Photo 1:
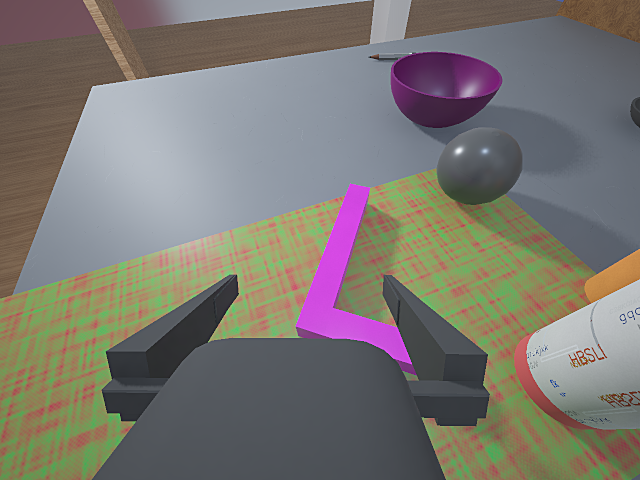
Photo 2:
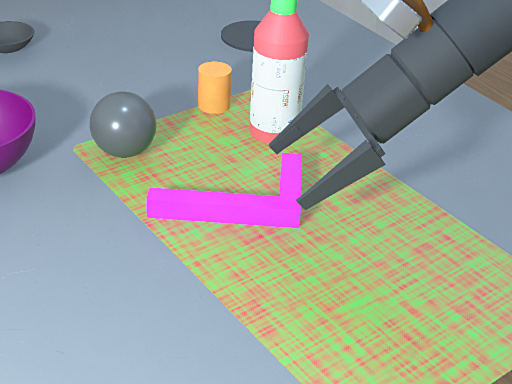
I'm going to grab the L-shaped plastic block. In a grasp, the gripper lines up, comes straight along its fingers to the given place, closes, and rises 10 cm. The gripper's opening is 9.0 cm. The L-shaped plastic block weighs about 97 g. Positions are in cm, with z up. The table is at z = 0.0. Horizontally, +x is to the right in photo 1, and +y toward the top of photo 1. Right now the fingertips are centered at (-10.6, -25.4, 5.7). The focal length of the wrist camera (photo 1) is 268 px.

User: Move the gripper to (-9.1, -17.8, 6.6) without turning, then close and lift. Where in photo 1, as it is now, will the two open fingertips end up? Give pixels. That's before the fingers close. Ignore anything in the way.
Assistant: (273, 188) and (391, 187)

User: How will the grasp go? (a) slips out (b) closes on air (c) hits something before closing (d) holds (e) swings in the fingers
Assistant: b
